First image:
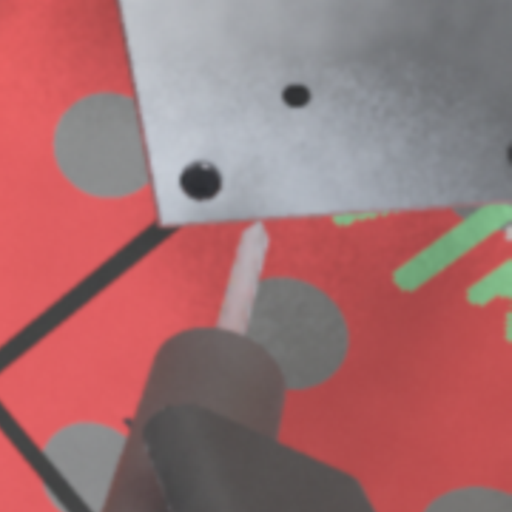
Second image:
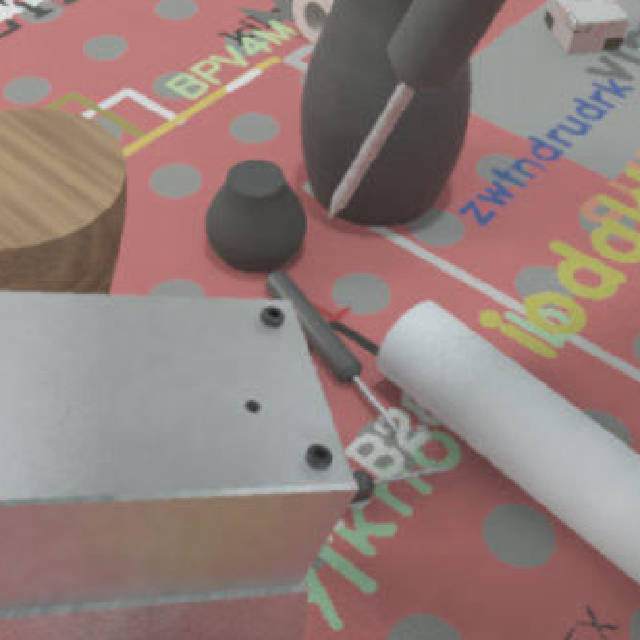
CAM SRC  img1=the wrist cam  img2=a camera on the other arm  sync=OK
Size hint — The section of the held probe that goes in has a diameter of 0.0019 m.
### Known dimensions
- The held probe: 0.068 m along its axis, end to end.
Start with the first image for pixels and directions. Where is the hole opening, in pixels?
[296, 96]
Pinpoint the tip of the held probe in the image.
[259, 222]
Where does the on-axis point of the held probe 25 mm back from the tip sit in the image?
[213, 394]
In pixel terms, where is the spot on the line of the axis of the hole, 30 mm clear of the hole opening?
[284, 191]
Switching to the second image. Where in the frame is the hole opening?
[253, 406]
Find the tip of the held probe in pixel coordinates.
[329, 217]
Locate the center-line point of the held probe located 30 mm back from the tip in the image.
[452, 11]
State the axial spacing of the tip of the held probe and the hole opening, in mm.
40.2 mm
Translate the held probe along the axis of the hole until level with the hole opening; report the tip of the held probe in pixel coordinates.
[248, 413]
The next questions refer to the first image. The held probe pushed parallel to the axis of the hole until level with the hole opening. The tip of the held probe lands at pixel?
[281, 87]
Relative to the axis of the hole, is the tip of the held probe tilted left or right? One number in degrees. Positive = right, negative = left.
+2
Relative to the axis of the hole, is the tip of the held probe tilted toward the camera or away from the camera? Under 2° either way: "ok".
toward
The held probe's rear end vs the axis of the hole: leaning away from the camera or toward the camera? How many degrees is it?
away, 7°
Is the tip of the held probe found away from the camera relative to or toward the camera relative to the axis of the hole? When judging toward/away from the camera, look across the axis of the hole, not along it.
toward
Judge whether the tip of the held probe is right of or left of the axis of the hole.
left
